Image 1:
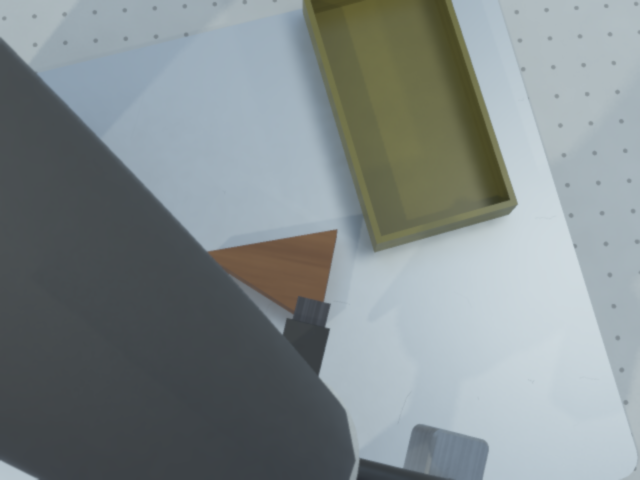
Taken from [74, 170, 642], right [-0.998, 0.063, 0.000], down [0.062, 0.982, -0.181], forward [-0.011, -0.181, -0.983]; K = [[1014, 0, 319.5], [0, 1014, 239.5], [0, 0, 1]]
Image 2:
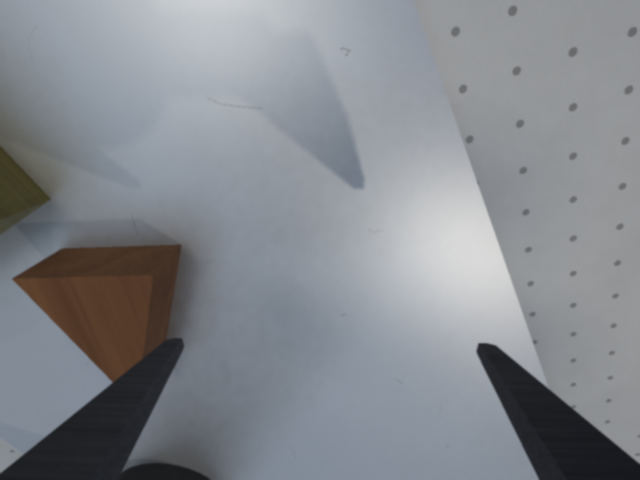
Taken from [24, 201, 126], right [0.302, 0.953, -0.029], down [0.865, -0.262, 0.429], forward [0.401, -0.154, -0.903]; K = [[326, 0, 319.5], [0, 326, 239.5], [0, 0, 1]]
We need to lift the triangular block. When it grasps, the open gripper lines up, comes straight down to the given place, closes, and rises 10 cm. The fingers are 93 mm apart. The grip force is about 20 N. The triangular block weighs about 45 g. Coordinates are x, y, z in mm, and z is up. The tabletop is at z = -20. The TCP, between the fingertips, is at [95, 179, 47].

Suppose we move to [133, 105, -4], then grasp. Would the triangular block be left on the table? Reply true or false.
true

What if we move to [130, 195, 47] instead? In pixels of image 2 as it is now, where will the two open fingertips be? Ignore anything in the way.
[270, 404] and [536, 410]
